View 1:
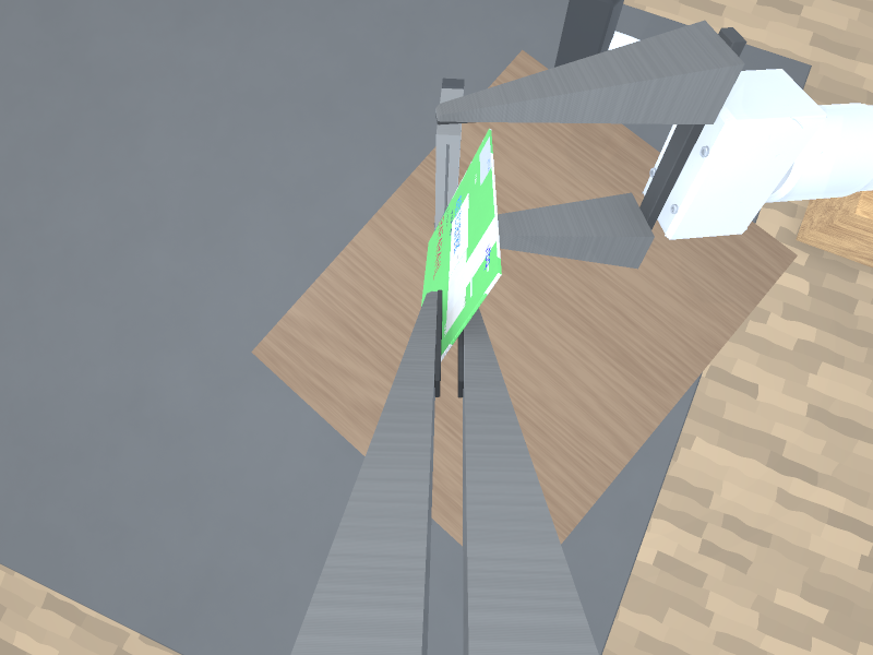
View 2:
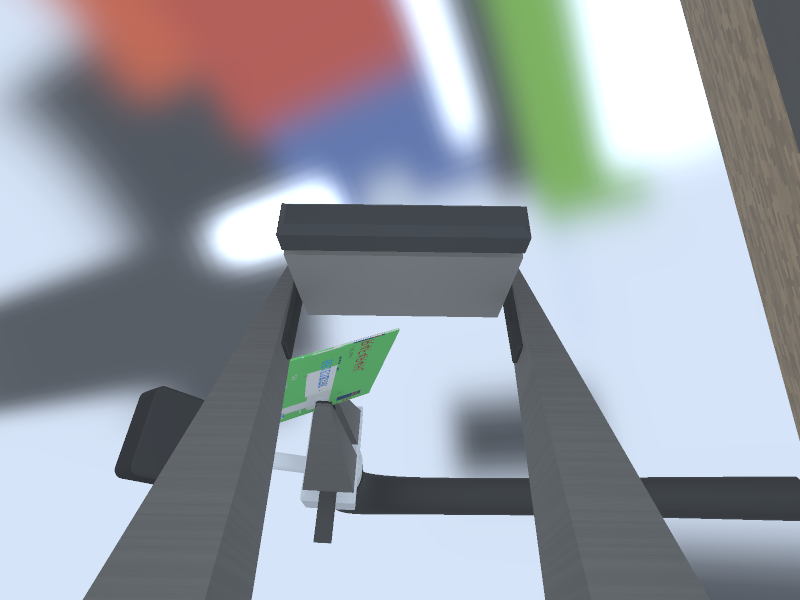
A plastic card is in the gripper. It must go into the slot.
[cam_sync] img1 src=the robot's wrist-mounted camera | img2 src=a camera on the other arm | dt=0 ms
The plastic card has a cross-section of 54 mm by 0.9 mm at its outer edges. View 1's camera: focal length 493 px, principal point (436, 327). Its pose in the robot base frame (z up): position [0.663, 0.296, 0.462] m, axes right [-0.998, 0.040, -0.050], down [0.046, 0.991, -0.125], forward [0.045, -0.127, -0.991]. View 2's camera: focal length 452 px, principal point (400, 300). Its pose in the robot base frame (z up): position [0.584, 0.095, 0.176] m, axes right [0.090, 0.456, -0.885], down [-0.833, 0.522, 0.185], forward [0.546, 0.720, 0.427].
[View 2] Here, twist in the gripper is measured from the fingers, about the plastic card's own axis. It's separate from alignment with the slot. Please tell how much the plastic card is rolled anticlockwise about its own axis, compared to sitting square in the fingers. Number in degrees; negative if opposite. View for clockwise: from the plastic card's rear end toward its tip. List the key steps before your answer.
Across its tip, its midline runs from (269, 366) to (396, 329)
Square in the fingers, that would run from (268, 338) to (401, 354)
So it's rolled about 25° clockwise
Final answer: -25
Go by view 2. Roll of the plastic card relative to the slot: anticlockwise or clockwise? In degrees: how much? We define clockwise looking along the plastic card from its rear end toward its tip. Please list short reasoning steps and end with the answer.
Across its tip, its midline runs from (269, 366) to (396, 329)
Matched to the slot, that would run from (267, 340) to (401, 353)
So it's rolled about 23° clockwise
Final answer: Clockwise, 23°
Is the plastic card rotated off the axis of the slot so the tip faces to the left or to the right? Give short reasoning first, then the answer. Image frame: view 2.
Tip at (336, 346)
50 mm back along its center line: (327, 387)
If it were straight, that would be at (348, 386)
The difference has a component of 21.4 px to the left
At about 2.1 px/mm, that's 21.4 / 2.1 = 10.2 mm
Its rear end leans asin(10.2 / 50) = 12° that way, so its tip points to the right
Final answer: Right
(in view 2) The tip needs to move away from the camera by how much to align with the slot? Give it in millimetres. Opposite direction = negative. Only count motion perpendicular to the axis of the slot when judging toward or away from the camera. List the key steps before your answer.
View 2: tip at (336, 346), slot at (402, 302)
View 1: tip at (457, 190), slot at (446, 195)
Let g be the gap along the axis, d the offset away from view 2's camera, and s the offset to the right in view 2
s ≈ -25.9 mm
In view 2 it looks 17.4 mm out along the axis: 0.47 g - 0.87 d - 0.16 s = 17.4
In view 1 it looks -2.1 mm out along the axis: 0.65 g - 0.11 d + 0.76 s = -2.1
Solving: g = 26.9 mm, d = -0.7 mm
Final answer: 0.7
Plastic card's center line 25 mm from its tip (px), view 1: (455, 224)
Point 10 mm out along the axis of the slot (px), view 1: (444, 209)
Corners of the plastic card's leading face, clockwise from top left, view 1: (487, 131), (489, 132), (431, 240), (429, 239)
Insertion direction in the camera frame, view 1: [0.07, -0.82, 0.57]
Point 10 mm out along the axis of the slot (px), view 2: (402, 315)
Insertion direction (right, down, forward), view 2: [0.00, -0.48, -0.88]
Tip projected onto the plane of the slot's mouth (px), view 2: (326, 315)
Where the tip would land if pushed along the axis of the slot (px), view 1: (460, 148)
